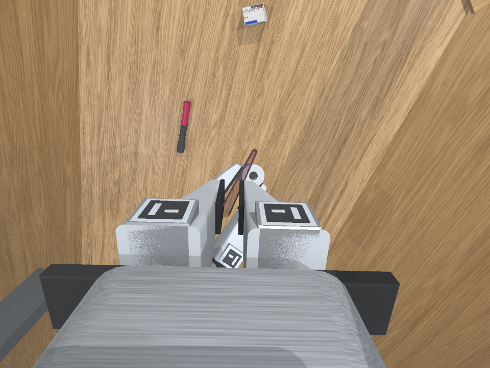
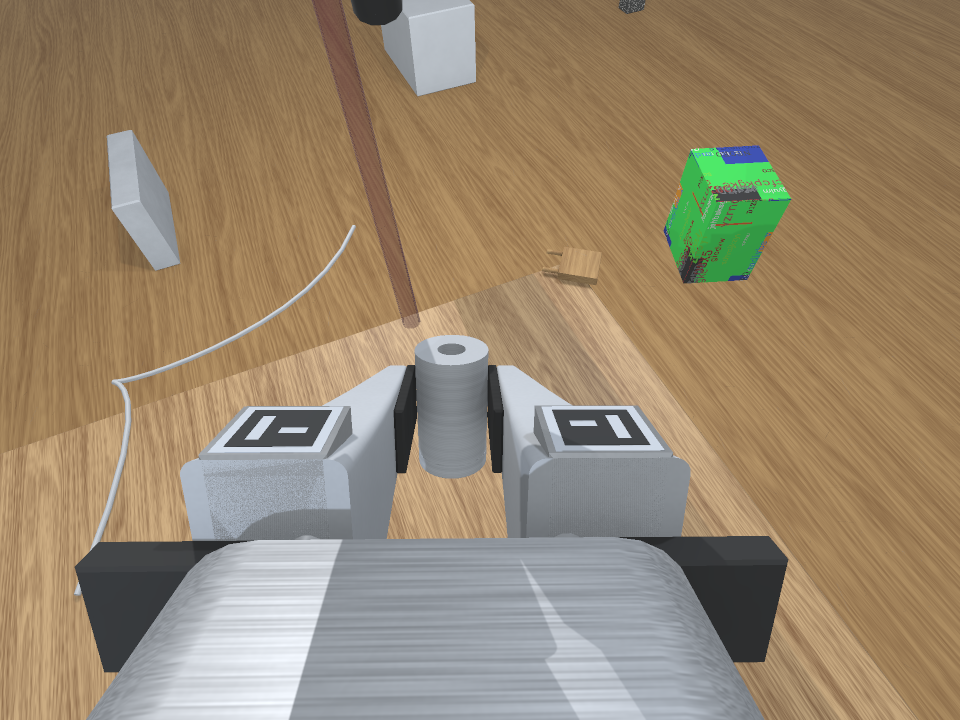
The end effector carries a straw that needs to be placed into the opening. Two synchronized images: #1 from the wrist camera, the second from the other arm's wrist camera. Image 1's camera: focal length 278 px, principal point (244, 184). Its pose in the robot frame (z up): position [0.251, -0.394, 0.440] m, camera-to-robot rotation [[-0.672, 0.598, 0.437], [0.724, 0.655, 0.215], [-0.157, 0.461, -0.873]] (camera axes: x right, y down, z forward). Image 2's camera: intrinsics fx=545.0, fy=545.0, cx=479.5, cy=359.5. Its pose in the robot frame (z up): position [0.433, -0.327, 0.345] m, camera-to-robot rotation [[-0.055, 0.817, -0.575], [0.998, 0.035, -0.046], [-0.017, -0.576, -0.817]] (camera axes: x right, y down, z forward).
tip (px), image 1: (254, 151)
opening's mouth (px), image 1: (253, 175)
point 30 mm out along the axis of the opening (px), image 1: (262, 178)
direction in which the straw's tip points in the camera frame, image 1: [0.15, -0.34, 0.93]
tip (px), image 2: (411, 322)
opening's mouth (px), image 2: (451, 349)
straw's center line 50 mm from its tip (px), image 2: (370, 166)
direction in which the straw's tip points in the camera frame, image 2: [0.09, 0.66, 0.75]
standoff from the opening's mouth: 1.2 mm
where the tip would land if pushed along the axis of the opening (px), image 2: (411, 326)
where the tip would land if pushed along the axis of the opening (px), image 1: (254, 151)
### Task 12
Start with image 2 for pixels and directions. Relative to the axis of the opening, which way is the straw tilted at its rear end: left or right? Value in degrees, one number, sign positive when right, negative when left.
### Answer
-8
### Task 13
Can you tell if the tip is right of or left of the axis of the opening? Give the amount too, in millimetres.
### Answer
left, 11.0 mm
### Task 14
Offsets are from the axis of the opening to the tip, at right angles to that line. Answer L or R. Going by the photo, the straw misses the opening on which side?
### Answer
L
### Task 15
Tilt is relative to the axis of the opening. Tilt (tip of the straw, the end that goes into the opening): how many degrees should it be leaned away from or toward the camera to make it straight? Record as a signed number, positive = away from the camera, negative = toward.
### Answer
-23°
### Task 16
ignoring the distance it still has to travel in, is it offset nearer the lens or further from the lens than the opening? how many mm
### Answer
further from the lens, 17.4 mm
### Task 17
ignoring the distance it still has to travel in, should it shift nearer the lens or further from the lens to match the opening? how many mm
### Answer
nearer the lens, 17.4 mm
